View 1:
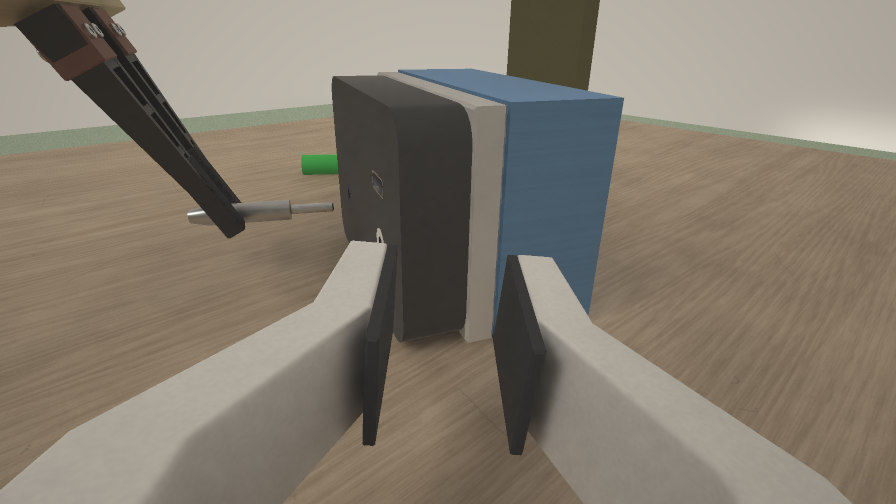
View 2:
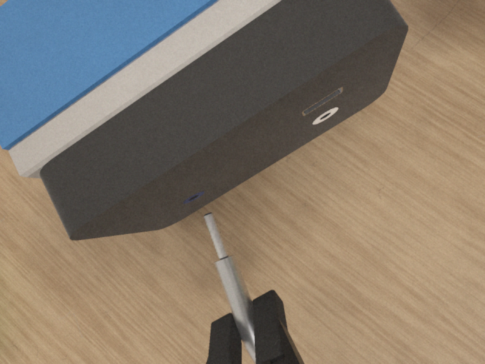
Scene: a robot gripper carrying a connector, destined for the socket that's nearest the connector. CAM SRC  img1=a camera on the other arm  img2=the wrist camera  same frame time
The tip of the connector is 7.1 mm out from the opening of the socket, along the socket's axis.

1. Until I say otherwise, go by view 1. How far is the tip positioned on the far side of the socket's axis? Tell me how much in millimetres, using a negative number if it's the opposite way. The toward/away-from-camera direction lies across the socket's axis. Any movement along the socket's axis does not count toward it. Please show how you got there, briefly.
View 1: tip at [333, 206], socket at [349, 193]
View 2: tip at [207, 213], socket at [193, 197]
Let g be the gap along the axis, d the offset away from view 1's camera, and s the offset downward in view 1
s ≈ 4.9 mm
In view 1 it looks 7.2 mm out along the axis: 0.99 g + 0.15 d = 7.2
In view 2 it looks 1.8 mm across the axis (right is positive): -0.81 d + 0.59 s = 1.8
Solving: g = 7.1 mm, d = 1.3 mm
Answer: 1.3
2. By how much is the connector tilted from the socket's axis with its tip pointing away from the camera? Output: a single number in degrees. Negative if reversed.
-9
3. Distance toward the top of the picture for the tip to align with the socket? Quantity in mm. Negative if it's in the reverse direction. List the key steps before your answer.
Tip at [333, 206], socket at [349, 193]
Gap along the axis ≈ 7.1 mm
Pushed straight in, it lands at [350, 204]
Its miss has a component of 11.4 px toward the bottom of the picture
Scale that way ≈ 2.31 px/mm
Offset = 11.4 / 2.31 = 4.9 mm
Answer: 4.9
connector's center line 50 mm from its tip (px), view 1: [209, 215]
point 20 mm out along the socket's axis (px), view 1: [301, 198]
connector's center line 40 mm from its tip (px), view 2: [245, 315]
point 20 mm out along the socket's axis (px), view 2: [219, 245]
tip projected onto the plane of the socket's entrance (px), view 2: [199, 197]
